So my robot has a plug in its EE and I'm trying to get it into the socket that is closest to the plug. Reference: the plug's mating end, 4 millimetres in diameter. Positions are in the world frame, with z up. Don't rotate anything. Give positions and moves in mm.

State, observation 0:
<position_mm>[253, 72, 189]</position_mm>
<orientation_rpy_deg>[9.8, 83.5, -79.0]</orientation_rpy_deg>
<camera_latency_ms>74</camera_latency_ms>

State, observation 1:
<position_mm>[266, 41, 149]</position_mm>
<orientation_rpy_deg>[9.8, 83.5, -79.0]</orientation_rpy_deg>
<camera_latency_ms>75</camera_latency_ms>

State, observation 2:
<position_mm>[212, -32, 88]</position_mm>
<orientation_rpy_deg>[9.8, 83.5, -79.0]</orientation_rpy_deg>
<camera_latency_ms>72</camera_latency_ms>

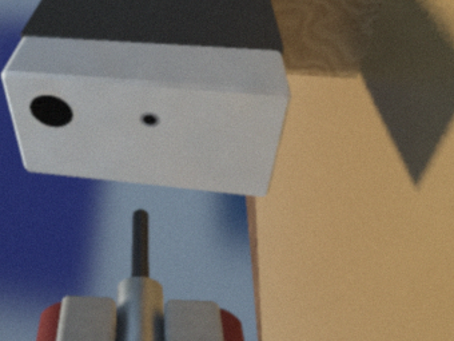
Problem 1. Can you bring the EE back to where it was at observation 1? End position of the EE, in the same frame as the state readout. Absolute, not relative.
[266, 41, 149]
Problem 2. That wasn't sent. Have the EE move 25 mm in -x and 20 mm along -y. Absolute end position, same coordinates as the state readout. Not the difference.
[187, -52, 88]
